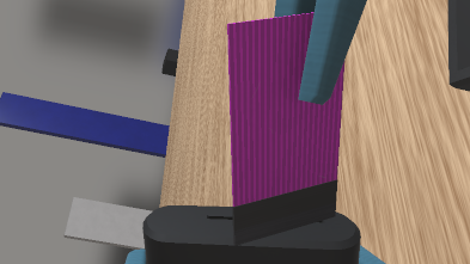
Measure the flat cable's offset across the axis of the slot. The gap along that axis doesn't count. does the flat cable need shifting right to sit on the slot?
no
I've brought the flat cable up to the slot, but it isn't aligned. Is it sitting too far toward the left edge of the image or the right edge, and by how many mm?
The right edge, 5.0 mm
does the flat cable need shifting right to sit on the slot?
no
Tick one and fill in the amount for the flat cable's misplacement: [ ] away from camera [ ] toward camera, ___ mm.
Toward camera, 4.0 mm
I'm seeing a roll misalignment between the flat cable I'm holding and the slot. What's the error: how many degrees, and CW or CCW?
27° CCW
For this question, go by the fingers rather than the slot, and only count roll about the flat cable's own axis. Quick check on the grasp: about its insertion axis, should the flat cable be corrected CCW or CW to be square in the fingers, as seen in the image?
CCW
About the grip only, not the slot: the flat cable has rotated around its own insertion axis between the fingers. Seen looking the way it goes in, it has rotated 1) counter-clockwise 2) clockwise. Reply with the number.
2
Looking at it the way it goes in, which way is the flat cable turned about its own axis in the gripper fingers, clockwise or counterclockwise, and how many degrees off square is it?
18° clockwise
